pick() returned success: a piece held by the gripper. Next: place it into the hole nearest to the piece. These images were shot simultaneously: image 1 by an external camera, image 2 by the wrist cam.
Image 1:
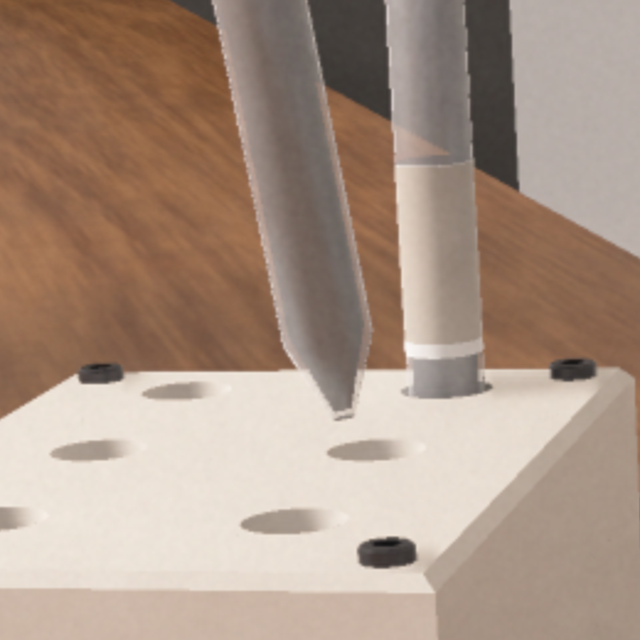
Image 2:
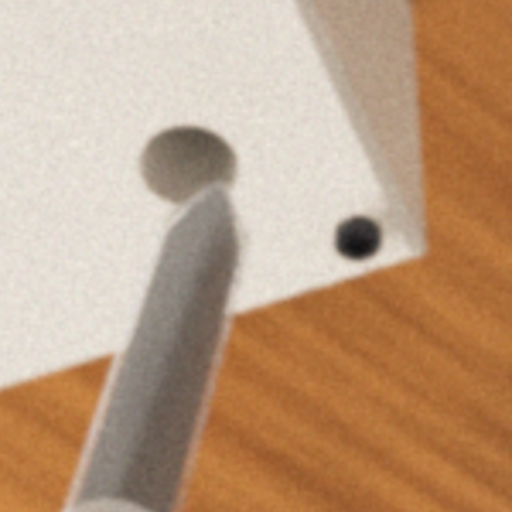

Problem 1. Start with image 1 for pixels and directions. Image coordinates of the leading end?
(344, 417)
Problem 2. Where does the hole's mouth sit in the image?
(294, 521)
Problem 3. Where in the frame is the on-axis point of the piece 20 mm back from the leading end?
(300, 202)
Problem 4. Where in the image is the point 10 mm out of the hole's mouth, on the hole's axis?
(287, 413)
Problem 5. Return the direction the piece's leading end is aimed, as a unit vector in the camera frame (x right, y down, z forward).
[0.20, 0.96, 0.19]
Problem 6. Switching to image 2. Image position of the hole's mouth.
(189, 166)
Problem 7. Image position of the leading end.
(219, 190)
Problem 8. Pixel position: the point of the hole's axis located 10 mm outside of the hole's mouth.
(179, 226)
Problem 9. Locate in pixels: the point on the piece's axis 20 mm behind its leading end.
(174, 339)
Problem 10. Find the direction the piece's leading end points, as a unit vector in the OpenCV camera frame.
[0.06, -0.57, 0.82]
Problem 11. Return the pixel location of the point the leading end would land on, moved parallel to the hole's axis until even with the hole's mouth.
(225, 136)
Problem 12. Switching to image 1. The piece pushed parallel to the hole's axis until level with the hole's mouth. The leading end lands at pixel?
(350, 516)
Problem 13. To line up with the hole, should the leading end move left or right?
Left
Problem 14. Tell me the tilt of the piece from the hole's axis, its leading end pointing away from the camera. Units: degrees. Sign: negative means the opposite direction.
-1
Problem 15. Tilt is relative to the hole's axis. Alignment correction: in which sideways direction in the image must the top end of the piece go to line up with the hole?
Right
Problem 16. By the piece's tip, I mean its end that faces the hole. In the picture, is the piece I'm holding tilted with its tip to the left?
No
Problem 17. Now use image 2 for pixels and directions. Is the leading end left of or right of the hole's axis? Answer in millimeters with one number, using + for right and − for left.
3.2
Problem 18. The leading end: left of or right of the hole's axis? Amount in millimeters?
3.2 mm right
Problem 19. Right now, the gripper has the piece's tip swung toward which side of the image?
Right
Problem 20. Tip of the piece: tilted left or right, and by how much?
Right by 6°
